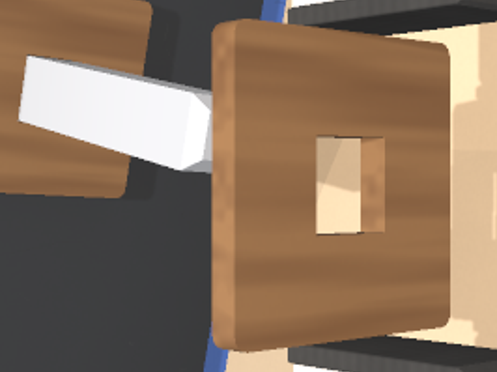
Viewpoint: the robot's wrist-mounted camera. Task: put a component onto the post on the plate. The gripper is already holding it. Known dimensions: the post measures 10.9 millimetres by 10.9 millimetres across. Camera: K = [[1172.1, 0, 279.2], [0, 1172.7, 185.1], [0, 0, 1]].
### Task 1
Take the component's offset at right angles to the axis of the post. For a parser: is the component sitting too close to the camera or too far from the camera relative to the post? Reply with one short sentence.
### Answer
It is too close to the camera.
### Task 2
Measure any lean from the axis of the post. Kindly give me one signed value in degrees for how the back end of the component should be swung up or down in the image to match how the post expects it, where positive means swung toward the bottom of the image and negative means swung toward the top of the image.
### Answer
+11°
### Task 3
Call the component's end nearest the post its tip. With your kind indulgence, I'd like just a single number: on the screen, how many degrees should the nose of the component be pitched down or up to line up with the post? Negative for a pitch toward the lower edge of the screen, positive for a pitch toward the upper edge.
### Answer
+11°
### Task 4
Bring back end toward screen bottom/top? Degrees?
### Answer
Toward screen bottom, 11°
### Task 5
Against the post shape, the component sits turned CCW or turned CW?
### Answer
CCW
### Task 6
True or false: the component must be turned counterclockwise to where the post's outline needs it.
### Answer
False
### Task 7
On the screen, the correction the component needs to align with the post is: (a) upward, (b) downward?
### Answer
(a) upward
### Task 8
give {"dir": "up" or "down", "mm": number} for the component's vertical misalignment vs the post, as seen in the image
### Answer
{"dir": "down", "mm": 2.6}
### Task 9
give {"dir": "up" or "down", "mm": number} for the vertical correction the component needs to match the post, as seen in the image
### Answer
{"dir": "up", "mm": 2.6}
